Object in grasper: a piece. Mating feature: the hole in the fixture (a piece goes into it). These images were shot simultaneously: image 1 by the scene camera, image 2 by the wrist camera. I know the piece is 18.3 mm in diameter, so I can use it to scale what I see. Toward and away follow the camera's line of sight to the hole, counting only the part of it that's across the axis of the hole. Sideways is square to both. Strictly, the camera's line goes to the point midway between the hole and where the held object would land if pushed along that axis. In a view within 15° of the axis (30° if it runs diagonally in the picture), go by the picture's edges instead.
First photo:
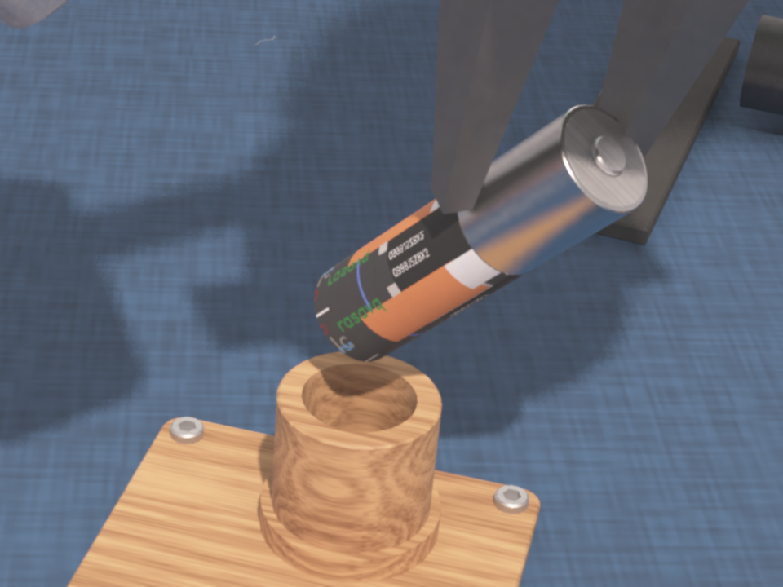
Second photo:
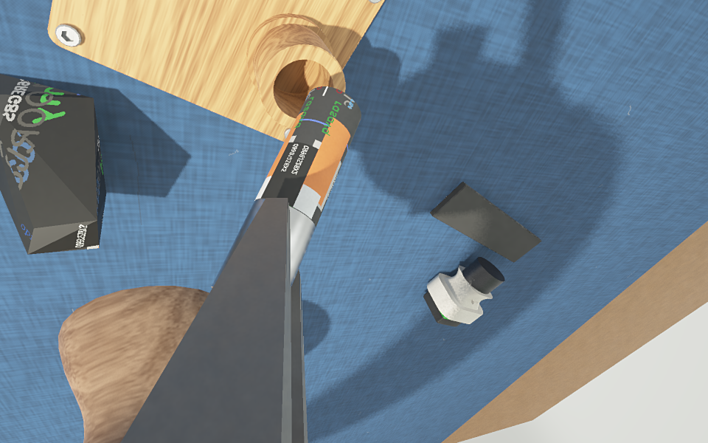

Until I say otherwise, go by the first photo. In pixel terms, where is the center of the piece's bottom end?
[354, 314]
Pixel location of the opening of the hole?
[359, 397]
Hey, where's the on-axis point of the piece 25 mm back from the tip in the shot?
[442, 259]
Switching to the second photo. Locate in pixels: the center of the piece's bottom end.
[334, 107]
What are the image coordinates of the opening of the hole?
[304, 91]
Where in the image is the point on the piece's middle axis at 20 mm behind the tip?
[311, 157]
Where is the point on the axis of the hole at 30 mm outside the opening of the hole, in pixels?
[324, 135]
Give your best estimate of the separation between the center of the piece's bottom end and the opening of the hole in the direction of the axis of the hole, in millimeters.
12.8
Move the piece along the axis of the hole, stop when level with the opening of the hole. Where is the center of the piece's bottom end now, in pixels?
[325, 91]
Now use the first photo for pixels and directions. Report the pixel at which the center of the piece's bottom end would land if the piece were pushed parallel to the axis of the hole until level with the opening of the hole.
[350, 373]
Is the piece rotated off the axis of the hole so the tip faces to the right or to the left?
Left
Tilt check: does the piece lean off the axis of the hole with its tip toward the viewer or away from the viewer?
Away
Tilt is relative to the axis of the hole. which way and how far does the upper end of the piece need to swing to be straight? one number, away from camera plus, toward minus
+27°
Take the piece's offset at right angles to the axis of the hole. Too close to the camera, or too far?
Too far.
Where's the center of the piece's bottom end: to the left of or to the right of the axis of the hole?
Left
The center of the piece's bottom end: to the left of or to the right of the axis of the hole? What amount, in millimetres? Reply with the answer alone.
2.0 mm left
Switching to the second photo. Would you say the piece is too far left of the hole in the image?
No
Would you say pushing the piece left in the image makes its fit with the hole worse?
No
